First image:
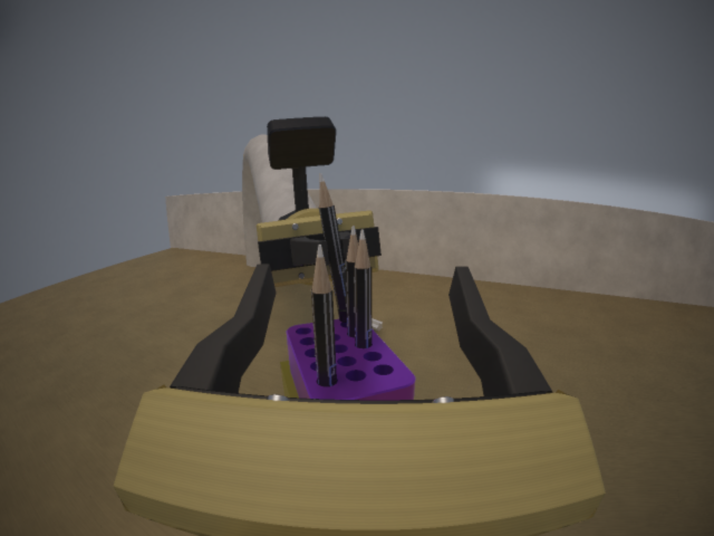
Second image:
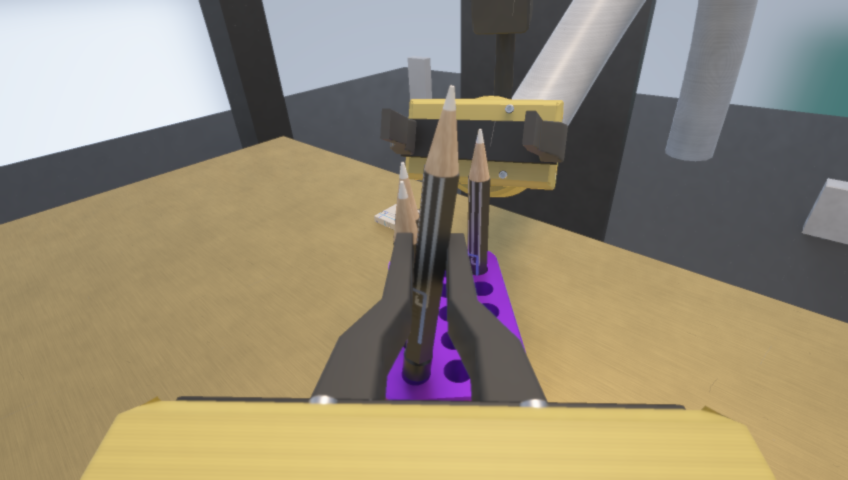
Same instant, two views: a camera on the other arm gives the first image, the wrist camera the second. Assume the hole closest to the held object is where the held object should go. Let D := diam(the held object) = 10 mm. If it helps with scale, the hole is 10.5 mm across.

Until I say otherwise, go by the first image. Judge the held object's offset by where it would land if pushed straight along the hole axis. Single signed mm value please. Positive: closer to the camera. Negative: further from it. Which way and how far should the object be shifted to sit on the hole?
1
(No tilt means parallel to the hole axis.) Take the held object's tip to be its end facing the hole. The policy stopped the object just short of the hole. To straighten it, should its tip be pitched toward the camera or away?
Its tip should be pitched toward the camera.
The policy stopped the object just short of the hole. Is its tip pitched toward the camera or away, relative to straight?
Its tip is pitched away from the camera.
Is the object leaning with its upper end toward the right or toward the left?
Its upper end is leaning toward the left.
